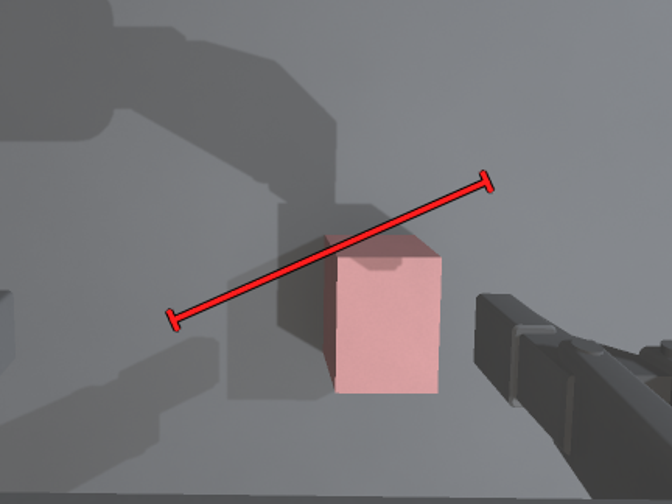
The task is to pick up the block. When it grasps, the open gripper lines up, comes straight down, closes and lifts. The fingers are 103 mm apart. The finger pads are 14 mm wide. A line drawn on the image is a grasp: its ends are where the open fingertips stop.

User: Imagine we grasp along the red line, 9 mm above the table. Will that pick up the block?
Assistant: No.
